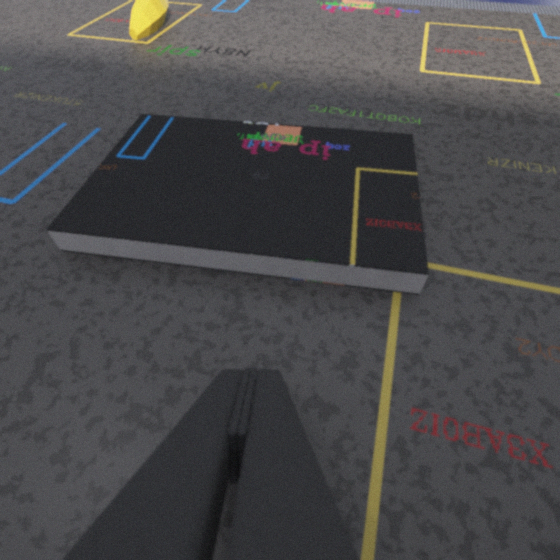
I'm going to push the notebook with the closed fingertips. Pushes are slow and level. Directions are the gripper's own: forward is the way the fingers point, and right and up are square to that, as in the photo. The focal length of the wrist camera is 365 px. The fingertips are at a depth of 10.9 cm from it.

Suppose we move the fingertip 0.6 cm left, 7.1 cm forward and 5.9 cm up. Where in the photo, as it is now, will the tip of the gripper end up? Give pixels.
(249, 193)

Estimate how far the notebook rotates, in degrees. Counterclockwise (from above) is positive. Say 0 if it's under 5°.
0

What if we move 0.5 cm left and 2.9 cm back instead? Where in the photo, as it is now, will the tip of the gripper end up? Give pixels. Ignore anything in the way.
(217, 449)

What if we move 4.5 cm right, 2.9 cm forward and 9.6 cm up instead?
(393, 70)

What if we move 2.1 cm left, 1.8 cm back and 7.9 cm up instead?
(136, 78)
